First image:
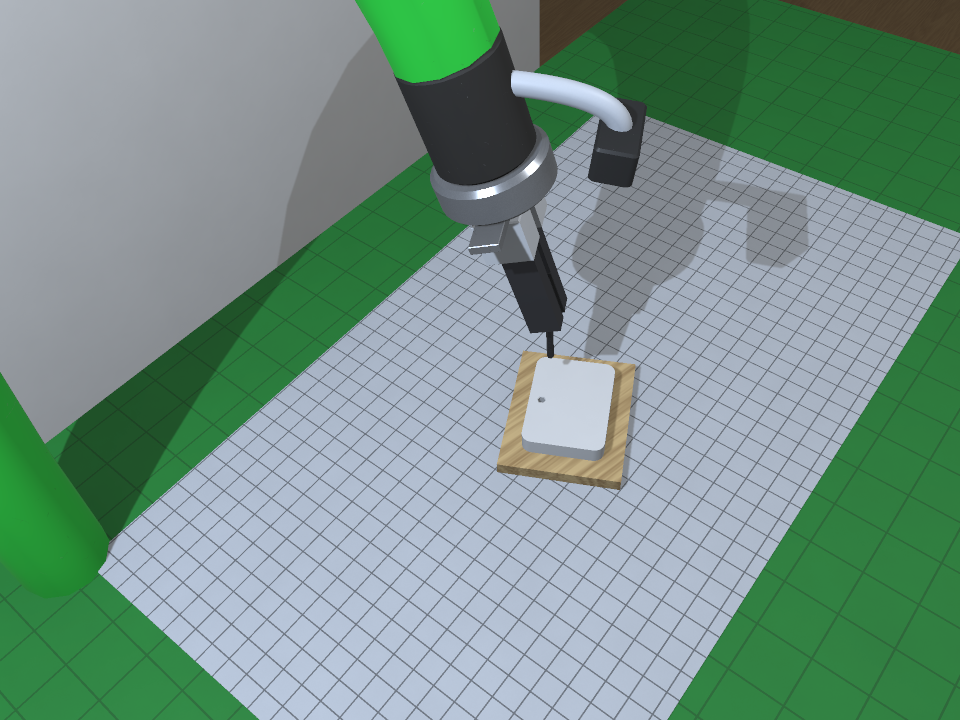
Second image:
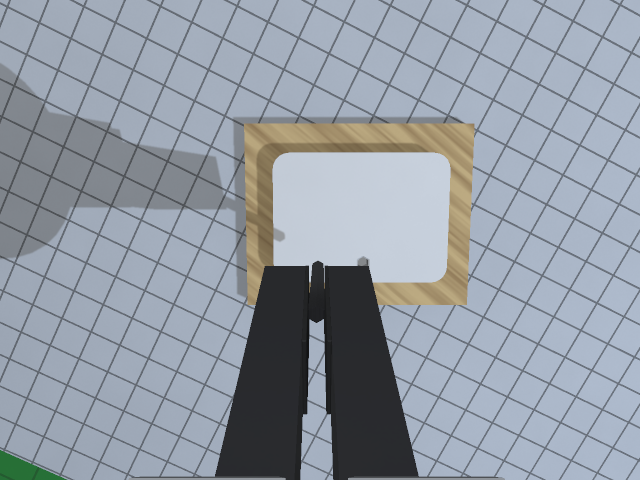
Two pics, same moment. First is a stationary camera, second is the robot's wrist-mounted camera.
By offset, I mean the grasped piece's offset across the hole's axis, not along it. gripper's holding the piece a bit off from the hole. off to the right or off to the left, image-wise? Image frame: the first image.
to the right

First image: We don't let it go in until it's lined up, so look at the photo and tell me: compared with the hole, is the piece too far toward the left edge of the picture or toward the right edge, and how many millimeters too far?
Toward the right edge, 6 mm

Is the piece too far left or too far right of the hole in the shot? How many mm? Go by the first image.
Right, 6 mm

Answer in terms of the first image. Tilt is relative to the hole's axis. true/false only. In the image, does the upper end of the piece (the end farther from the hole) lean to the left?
true

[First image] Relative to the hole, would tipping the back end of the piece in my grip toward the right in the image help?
Yes

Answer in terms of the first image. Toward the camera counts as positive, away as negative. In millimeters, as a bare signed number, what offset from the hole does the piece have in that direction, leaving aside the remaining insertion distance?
-20

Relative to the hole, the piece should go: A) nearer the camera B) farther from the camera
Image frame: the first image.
A
